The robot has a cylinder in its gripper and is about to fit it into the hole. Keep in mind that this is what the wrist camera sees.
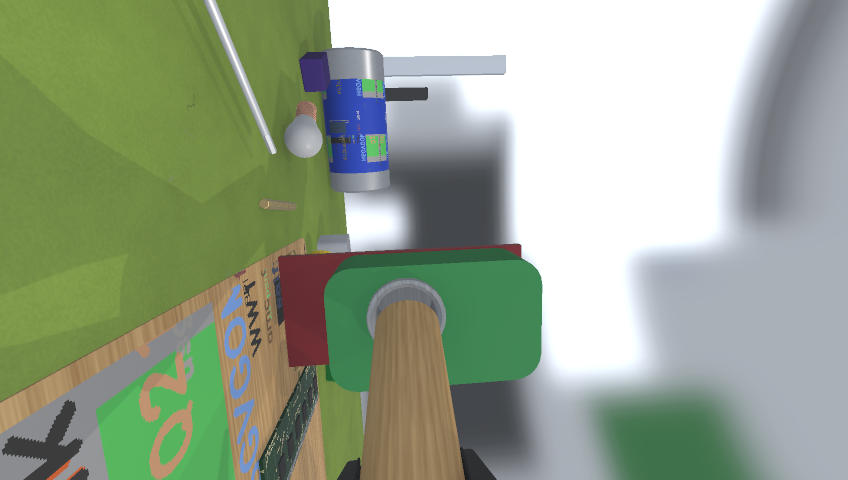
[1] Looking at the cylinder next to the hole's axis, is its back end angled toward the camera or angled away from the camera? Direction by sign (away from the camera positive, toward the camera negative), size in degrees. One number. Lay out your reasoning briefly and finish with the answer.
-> If it were straight, the cylinder would be seen about 22° from end-on
It's seen about 37° from end-on
Its back end leans 37 - 22 = 15° away from the camera, so its leading end points toward the camera
Answer: 15

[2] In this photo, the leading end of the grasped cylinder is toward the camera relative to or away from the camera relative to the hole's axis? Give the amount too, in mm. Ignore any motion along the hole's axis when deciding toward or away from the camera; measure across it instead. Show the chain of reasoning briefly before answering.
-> Leading end at [407, 327], hole at [406, 318]
Gap along the axis ≈ 10.9 mm
Pushed straight in, it lands at [406, 317]
Its miss has a component of 0.9 px toward the camera
Scale that way ≈ 2.17 px/mm
Offset = 0.9 / 2.17 = 0.4 mm
Answer: toward, 0.4 mm

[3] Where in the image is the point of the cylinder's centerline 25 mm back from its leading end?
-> [408, 371]

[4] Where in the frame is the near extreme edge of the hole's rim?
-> [403, 288]

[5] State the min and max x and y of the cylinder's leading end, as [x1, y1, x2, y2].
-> [375, 300, 438, 352]

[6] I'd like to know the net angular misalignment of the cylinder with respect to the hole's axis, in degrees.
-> 14°
